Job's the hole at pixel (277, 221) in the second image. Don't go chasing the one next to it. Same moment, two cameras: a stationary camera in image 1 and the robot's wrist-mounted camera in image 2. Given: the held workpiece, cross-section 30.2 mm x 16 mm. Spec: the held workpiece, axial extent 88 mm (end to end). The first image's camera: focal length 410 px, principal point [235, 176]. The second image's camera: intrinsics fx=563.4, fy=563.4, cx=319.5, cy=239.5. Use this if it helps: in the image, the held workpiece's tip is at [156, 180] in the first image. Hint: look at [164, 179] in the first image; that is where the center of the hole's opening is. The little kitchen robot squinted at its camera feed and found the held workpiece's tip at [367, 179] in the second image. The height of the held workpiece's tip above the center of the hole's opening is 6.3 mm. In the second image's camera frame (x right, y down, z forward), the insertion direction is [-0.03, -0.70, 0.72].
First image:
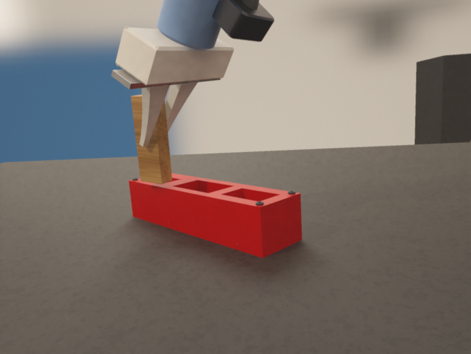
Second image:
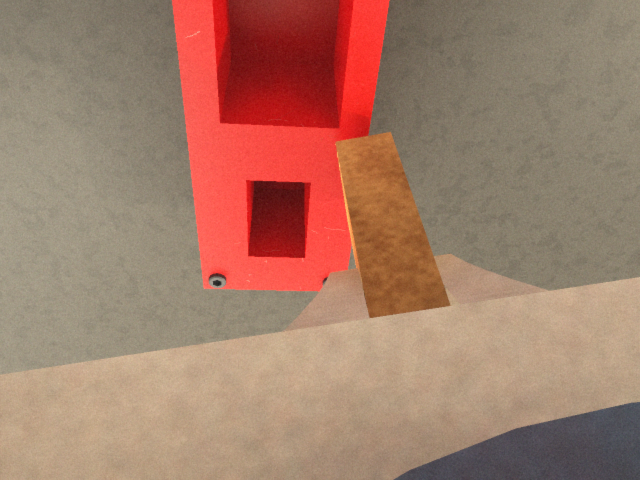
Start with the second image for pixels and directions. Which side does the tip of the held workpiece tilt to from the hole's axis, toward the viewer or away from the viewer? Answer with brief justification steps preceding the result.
If it were straight, the held workpiece would be seen about 39° from end-on
It's seen about 36° from end-on
Its rear end leans 39 - 36 = 3° toward the viewer, so its tip points away from the viewer
Final answer: away

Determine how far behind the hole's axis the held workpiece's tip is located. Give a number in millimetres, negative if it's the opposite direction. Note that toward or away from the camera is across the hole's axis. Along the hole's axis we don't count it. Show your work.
The second image: tip at [367, 179], hole at [277, 221]
The first image: tip at [156, 180], hole at [164, 179]
Let g be the gap along the axis, d the offset away from the second image's camera, and s the offset to the right in the second image
s ≈ 29.4 mm
In the second image it looks -14.0 mm out along the axis: 0.67 g + 0.73 d - 0.08 s = -14.0
In the first image it looks -0.5 mm out along the axis: 0.98 g + 0.15 d - 0.12 s = -0.5
Solving: g = 6.4 mm, d = -21.9 mm
Final answer: -21.9

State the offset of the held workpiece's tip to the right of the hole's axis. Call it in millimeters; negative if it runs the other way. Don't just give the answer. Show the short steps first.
Tip at [367, 179], hole at [277, 221]
Gap along the axis ≈ 6.3 mm
Pushed straight in, it lands at [366, 166]
Its miss has a component of 90.6 px to the right
Scale that way ≈ 3.08 px/mm
Offset = 90.6 / 3.08 = 29.4 mm
Final answer: 29.4

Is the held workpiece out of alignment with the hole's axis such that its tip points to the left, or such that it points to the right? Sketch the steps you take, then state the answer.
Tip at [367, 179]
50 mm back along its center line: [398, 299]
If it were straight, that would be at [386, 308]
The difference has a component of 10.8 px to the right
At about 4.21 px/mm, that's 10.8 / 4.21 = 2.6 mm
Its rear end leans asin(2.6 / 50) = 3° that way, so its tip points to the left
Final answer: left

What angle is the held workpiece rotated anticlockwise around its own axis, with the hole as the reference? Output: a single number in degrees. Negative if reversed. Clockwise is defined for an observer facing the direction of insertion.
13

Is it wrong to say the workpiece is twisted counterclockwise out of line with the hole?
No
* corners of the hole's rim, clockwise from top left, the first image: [148, 179], [163, 176], [181, 179], [166, 182]
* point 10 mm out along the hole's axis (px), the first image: [164, 170]
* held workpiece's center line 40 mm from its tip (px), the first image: [152, 143]
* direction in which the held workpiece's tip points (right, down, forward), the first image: [0.05, 0.96, 0.28]
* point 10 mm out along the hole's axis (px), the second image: [276, 242]
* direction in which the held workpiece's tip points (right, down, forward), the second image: [-0.08, -0.65, 0.76]
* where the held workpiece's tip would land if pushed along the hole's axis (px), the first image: [157, 186]
